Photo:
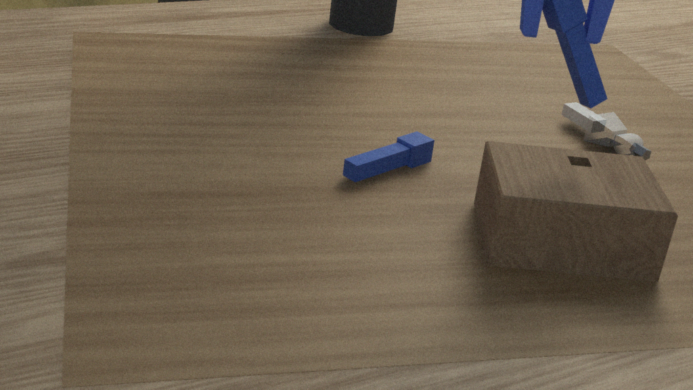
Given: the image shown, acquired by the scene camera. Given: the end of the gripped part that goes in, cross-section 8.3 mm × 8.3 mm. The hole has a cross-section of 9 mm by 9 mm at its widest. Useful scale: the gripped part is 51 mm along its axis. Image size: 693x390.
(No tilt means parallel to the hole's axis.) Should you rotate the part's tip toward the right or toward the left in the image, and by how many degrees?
Toward the left, 28°
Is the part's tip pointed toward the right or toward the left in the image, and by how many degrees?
Toward the right, 28°
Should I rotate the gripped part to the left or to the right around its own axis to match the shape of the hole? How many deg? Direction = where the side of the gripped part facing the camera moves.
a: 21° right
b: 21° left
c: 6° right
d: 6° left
b
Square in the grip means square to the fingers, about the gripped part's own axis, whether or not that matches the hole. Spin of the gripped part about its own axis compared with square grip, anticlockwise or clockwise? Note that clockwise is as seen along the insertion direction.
Anticlockwise
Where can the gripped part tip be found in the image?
(593, 101)
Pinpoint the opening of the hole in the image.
(579, 161)
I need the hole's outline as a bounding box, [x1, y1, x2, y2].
[567, 155, 592, 167]
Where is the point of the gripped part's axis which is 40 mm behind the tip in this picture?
(564, 14)
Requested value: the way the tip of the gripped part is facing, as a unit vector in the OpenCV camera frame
[0.39, 0.81, 0.43]
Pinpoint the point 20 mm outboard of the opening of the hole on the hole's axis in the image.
(590, 118)
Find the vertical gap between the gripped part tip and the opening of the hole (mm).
28 mm
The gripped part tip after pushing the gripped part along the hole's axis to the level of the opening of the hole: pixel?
(579, 161)
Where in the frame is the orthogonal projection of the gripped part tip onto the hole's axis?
(594, 101)
